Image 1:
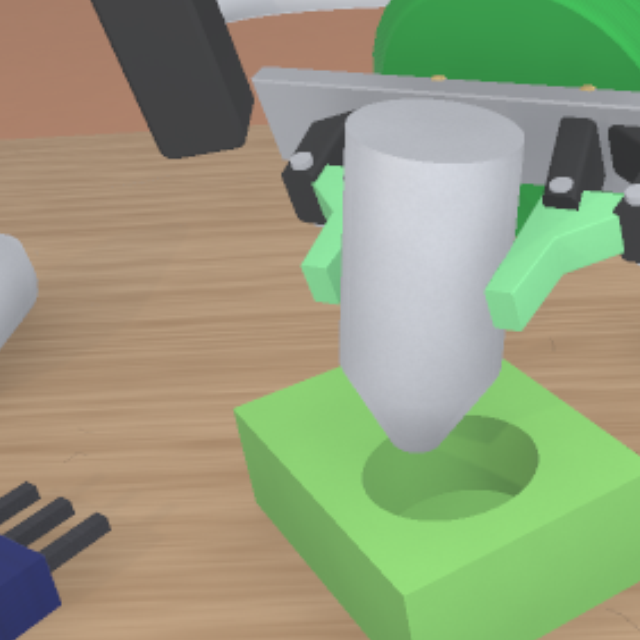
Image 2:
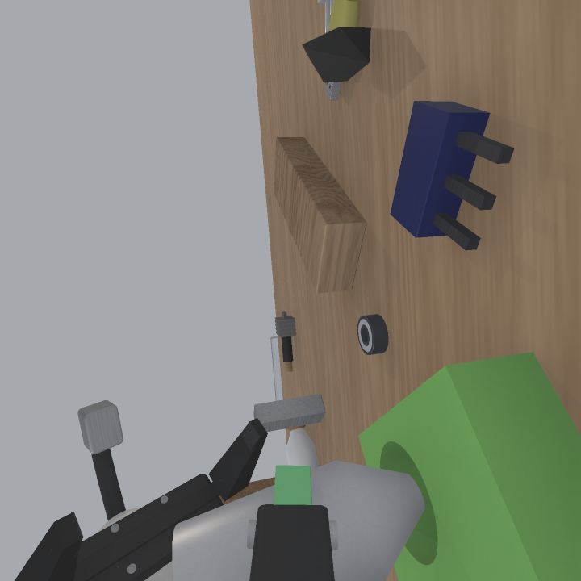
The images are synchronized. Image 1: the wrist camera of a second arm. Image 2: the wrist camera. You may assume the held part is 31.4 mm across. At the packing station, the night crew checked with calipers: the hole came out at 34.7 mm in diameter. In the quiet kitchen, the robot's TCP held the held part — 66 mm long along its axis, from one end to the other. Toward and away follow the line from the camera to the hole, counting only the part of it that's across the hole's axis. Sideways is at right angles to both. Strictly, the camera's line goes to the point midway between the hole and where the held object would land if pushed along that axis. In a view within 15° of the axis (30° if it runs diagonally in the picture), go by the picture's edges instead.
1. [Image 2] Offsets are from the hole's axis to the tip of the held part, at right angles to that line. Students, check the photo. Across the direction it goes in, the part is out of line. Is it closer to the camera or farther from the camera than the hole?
Closer
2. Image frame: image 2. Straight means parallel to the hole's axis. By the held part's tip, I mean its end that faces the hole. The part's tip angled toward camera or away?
toward
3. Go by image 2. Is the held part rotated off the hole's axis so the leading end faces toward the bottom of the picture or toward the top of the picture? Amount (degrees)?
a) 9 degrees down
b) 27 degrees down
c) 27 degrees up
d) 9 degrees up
d
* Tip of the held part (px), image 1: [416, 438]
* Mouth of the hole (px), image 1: [450, 464]
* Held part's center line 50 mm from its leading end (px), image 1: [430, 212]
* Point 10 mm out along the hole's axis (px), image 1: [444, 422]
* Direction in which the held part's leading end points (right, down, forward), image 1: [-0.12, 0.87, 0.48]
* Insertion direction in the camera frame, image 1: [0.06, 0.87, 0.49]
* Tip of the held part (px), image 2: [414, 491]
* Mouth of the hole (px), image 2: [404, 499]
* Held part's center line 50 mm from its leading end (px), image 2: [250, 563]
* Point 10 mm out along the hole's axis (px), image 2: [375, 506]
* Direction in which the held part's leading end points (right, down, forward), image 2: [0.94, -0.28, 0.20]
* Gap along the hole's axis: 1 mm
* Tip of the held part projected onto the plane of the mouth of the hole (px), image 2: [417, 490]
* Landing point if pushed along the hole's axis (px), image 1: [416, 442]
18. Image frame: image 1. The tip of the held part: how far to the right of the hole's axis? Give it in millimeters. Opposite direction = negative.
-6
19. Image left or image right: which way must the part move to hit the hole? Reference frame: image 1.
Image right
